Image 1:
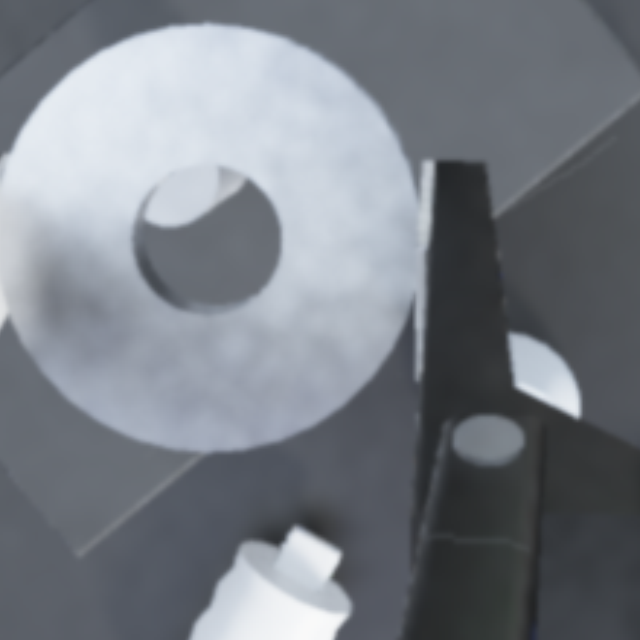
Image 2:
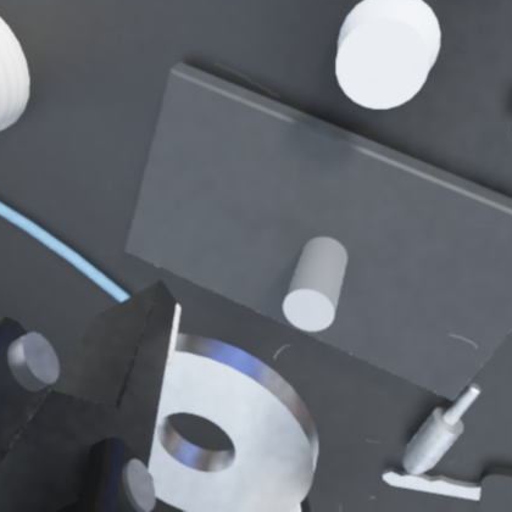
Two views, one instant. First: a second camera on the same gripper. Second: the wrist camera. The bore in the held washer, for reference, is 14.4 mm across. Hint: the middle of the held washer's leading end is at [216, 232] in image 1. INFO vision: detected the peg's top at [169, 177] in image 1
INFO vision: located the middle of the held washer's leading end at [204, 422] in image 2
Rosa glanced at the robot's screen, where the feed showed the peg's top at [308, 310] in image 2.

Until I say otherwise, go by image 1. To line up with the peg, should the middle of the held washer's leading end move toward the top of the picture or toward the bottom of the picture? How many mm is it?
down, 0.7 mm
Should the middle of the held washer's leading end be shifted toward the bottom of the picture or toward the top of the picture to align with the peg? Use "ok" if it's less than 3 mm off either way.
ok
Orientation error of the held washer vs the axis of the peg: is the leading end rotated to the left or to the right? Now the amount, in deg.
0°
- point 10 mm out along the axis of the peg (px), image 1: [152, 185]
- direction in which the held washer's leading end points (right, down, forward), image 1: [0.02, -0.03, 1.00]
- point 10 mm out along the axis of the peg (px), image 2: [301, 334]
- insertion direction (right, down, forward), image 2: [0.31, -0.48, 0.82]
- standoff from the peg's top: 55.0 mm
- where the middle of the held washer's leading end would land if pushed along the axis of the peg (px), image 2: [274, 260]
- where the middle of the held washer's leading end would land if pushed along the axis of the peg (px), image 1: [292, 172]
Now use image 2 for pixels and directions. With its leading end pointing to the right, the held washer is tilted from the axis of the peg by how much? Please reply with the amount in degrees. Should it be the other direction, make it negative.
0
